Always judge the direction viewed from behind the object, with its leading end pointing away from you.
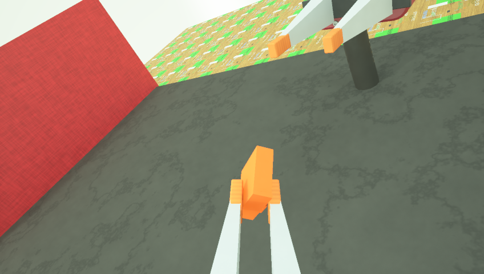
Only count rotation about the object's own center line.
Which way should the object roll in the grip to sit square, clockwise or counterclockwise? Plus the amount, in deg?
18° counterclockwise

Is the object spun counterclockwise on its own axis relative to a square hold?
no
